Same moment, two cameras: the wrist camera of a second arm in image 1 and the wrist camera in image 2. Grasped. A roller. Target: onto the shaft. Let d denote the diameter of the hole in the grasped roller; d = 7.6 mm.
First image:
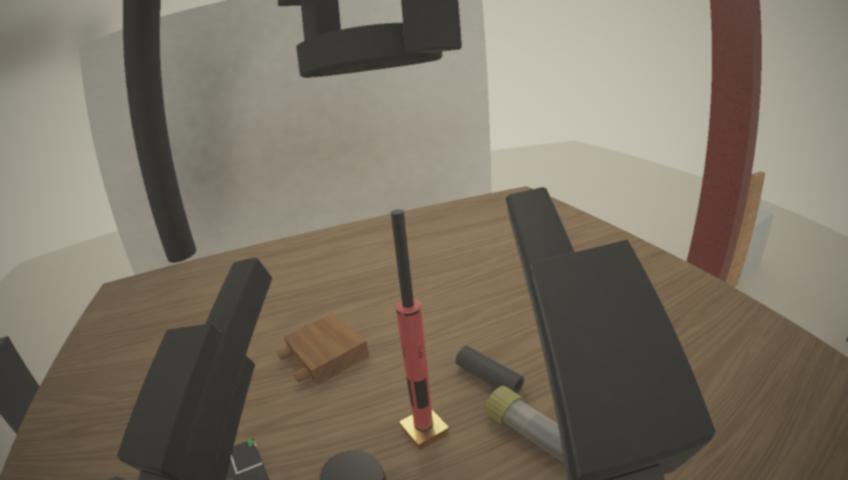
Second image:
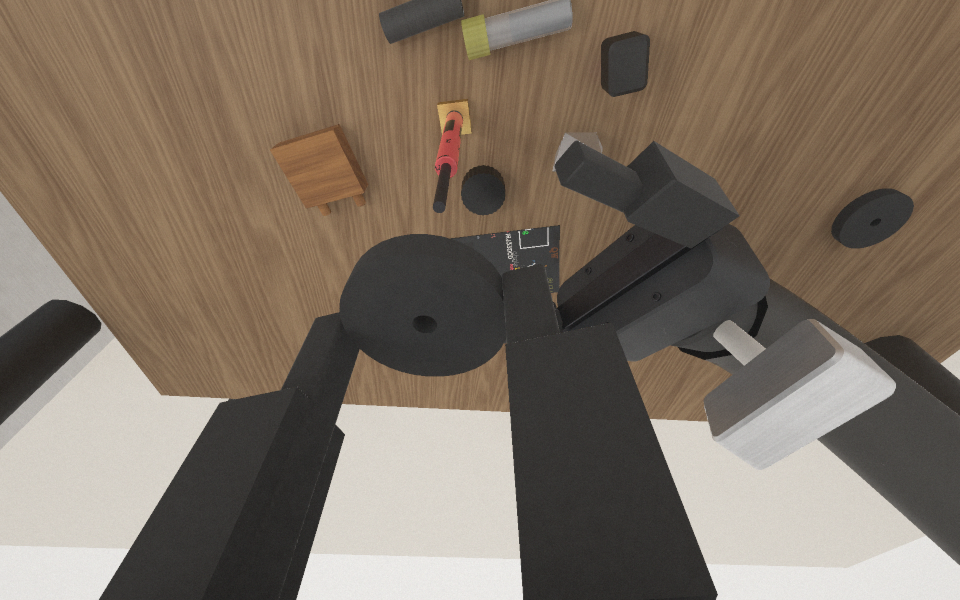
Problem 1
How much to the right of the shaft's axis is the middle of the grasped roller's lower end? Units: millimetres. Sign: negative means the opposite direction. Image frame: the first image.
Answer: -4
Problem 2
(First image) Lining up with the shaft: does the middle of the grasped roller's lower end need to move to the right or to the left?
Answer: Right
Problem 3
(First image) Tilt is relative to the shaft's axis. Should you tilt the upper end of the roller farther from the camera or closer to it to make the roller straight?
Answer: closer
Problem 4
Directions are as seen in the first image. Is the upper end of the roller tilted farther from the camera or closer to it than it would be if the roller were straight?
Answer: farther
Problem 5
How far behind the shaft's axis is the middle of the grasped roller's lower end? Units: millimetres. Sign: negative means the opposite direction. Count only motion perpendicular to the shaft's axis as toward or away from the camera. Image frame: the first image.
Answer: -3
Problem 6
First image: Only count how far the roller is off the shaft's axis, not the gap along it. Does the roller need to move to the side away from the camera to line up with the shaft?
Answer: Yes
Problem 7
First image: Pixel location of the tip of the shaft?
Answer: (397, 211)
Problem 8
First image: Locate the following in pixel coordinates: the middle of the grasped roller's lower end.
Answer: (371, 66)
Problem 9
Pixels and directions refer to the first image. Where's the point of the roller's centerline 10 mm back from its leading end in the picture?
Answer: (368, 40)
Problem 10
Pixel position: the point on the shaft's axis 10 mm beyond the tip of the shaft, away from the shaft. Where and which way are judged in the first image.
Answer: (394, 188)
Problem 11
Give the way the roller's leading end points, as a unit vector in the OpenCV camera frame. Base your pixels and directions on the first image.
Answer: [0.10, 0.91, 0.40]
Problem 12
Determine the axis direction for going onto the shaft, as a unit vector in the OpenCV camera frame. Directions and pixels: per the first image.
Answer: [0.08, 0.90, 0.42]
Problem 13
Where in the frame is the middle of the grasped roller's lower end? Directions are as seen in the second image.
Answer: (429, 301)
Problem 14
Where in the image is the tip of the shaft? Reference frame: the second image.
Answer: (439, 207)
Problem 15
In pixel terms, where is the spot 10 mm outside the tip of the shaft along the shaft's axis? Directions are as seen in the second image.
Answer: (437, 218)
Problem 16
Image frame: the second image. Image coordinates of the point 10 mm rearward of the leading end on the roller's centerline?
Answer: (425, 322)
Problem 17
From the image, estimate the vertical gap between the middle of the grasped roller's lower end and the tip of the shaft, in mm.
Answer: 58 mm
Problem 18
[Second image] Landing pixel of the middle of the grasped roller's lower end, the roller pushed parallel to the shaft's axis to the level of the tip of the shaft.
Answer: (442, 217)
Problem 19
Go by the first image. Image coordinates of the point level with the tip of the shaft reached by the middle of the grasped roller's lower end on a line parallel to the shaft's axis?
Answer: (387, 215)
